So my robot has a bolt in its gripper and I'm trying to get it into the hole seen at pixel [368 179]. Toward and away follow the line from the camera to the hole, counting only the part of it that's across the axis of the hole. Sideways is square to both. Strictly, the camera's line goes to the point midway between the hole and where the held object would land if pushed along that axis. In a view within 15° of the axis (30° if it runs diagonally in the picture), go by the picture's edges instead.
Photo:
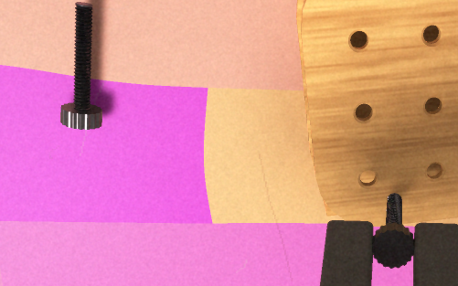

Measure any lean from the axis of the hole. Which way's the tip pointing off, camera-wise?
Away from the camera.
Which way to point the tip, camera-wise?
Toward the camera.
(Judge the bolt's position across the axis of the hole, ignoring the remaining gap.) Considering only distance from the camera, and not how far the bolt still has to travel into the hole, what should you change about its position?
Move it closer to the camera
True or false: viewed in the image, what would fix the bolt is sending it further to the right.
False
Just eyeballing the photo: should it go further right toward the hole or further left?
It should go further left.
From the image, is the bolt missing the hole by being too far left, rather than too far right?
No
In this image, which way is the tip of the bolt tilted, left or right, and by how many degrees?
Right, 10 degrees
